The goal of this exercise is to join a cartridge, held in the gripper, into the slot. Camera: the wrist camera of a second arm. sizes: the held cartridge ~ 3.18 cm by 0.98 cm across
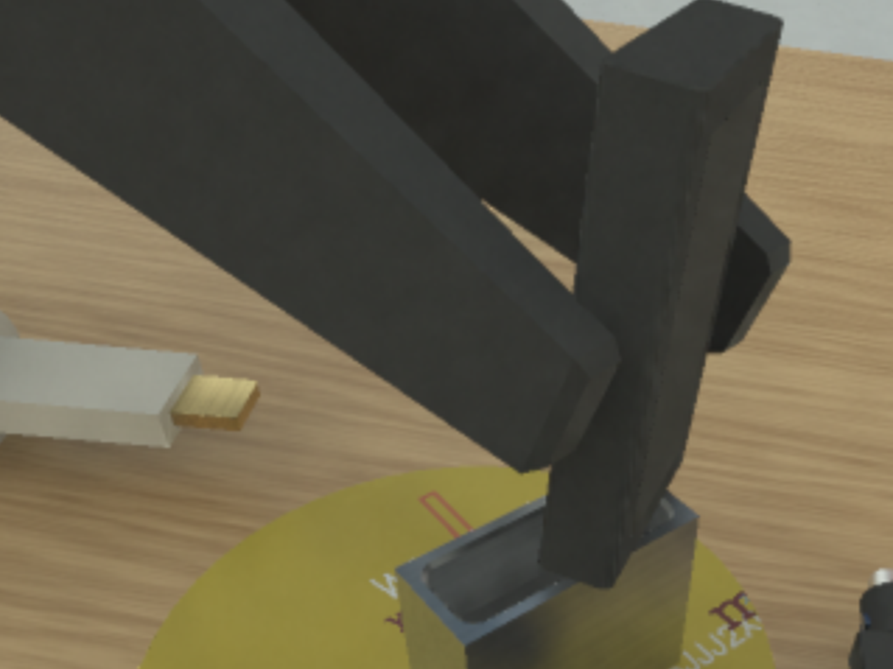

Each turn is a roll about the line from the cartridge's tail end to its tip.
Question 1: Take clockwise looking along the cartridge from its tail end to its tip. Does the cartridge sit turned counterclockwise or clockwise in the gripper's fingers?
Counterclockwise
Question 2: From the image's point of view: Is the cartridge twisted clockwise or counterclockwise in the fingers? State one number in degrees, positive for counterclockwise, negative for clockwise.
15
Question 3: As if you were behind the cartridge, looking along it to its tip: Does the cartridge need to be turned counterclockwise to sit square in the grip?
No
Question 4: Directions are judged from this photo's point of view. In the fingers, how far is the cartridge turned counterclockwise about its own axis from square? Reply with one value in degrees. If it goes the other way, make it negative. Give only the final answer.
15
